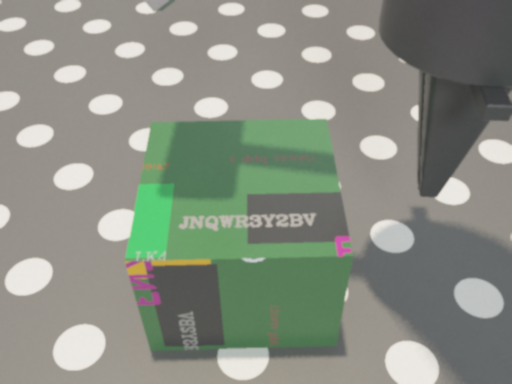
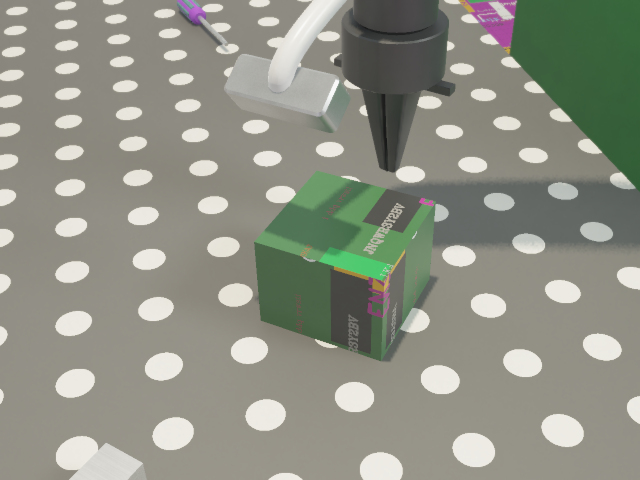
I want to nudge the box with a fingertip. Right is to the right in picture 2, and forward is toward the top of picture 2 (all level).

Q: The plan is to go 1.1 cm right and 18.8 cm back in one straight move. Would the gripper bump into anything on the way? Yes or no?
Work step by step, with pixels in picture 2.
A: Path of the gripper's tip: [389, 168] to [432, 364]
Height above the table: 5.1 cm to 5.1 cm
After 4.2 cm, a finger hits the box at [402, 193].
Answer: Yes
